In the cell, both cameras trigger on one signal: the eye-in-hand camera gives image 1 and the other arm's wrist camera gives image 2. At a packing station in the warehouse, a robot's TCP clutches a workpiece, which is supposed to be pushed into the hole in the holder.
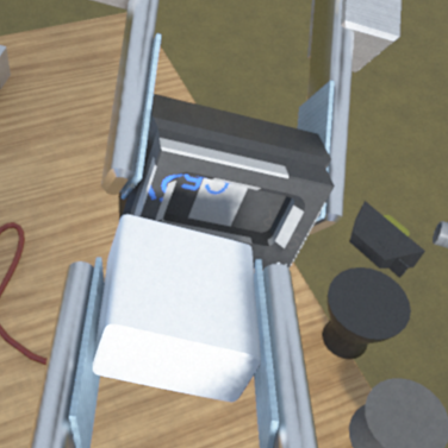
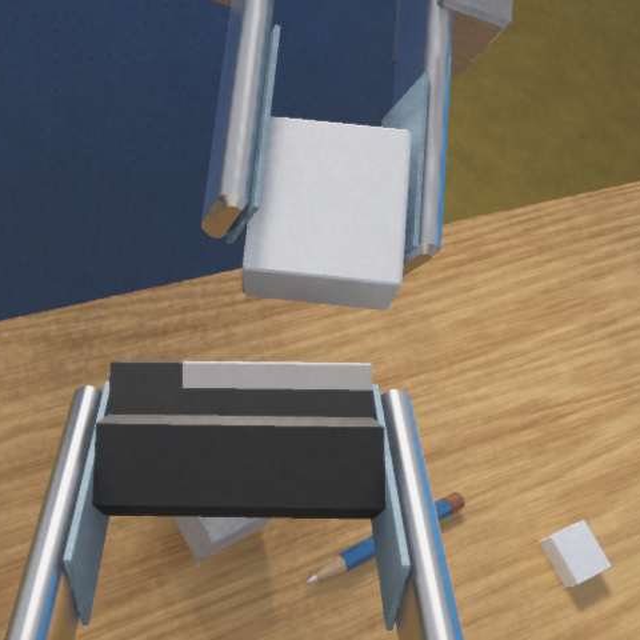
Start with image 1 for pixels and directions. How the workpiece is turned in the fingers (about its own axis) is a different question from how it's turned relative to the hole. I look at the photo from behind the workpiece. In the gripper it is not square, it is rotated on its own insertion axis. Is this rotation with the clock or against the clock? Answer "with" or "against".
with
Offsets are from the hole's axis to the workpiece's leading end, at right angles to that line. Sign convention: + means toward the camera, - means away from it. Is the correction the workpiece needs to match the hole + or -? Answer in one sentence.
The correction is -.
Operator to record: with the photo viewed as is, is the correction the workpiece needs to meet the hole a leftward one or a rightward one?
Rightward
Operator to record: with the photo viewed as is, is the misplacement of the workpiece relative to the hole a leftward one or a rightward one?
Leftward
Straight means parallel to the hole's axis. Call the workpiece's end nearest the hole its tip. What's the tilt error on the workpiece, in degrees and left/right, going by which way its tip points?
7° right
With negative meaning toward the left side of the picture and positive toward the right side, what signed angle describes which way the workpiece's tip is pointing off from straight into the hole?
+7°
